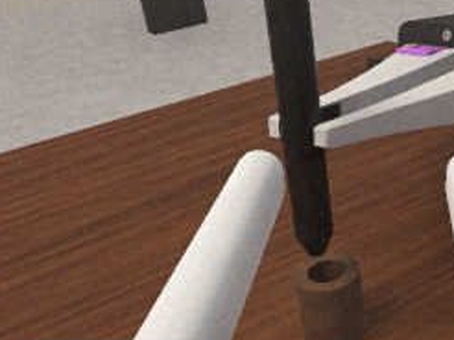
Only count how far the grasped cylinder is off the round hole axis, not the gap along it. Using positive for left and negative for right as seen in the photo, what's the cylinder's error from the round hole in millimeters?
+2.4 mm
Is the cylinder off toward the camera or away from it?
toward
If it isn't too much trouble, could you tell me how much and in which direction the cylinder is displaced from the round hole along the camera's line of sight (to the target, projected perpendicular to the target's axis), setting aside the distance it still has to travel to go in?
5.3 mm toward the camera
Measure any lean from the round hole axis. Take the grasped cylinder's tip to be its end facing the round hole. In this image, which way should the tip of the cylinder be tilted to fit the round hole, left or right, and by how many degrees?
Right, 2 degrees
